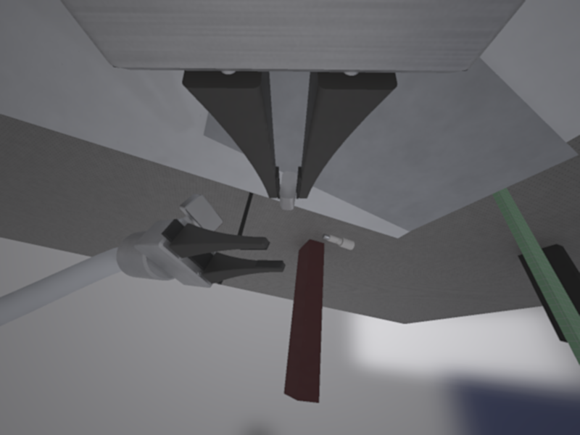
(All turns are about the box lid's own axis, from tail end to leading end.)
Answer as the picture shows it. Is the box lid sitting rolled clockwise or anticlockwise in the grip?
Clockwise
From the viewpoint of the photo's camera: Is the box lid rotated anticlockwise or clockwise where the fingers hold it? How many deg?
6.4° clockwise
